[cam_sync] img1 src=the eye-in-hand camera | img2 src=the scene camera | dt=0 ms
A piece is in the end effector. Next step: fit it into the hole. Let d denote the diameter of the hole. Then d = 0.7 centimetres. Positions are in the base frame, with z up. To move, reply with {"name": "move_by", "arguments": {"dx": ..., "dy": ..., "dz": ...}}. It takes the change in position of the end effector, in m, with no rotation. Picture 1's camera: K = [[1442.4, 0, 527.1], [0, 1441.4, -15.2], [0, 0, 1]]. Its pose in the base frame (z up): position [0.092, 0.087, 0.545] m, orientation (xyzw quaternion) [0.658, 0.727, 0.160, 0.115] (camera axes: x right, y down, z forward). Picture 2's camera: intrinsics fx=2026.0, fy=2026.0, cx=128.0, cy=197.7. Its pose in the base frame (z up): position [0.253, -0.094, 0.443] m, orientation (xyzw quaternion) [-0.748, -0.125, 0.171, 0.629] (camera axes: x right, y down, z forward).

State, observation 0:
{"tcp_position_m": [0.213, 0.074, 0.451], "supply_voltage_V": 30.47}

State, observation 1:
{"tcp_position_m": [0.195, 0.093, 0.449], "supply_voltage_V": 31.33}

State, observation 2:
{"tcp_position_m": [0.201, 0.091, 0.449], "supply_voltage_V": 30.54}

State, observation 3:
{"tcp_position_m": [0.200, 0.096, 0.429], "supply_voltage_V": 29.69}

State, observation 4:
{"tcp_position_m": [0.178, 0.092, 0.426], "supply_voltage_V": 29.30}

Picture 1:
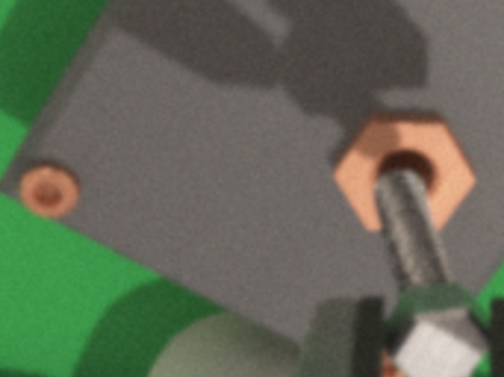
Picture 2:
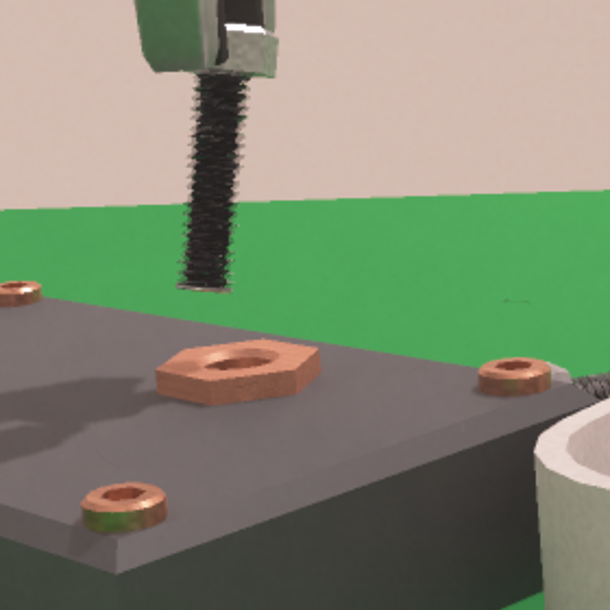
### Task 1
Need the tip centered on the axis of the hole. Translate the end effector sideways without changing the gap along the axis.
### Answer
{"name": "move_by", "arguments": {"dx": 0.003, "dy": 0.001, "dz": 0.000}}
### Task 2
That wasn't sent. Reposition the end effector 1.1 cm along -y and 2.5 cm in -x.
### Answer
{"name": "move_by", "arguments": {"dx": -0.025, "dy": -0.011, "dz": 0.000}}
